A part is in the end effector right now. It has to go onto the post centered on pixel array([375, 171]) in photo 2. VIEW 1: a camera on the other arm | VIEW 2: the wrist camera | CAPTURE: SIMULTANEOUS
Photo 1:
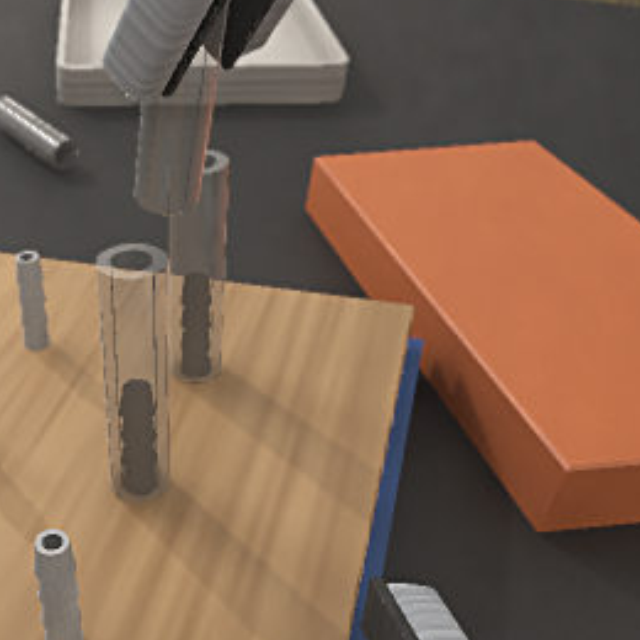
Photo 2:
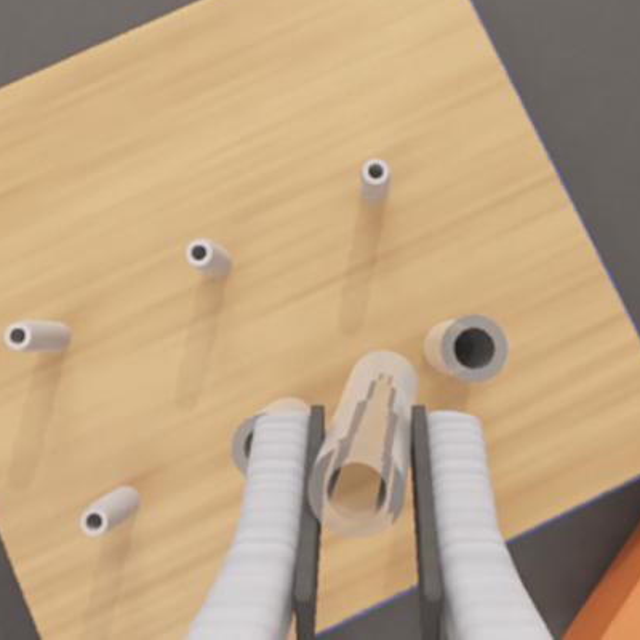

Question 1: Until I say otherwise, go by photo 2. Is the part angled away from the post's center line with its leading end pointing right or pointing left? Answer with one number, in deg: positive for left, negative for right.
-5
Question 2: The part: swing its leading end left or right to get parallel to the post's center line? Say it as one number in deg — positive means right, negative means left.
-5
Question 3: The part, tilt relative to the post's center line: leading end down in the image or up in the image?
up
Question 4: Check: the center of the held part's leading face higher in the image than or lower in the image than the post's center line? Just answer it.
lower
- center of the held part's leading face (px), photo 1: (166, 196)
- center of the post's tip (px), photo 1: (27, 256)
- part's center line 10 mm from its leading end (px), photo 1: (173, 135)
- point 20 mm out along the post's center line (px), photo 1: (14, 151)
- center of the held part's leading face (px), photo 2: (383, 383)
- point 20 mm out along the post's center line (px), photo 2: (376, 145)
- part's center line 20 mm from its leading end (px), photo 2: (372, 428)
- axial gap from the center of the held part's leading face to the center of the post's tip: 21.1 mm
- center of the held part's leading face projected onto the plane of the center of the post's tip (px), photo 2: (381, 378)
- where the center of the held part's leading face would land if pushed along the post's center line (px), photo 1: (167, 319)
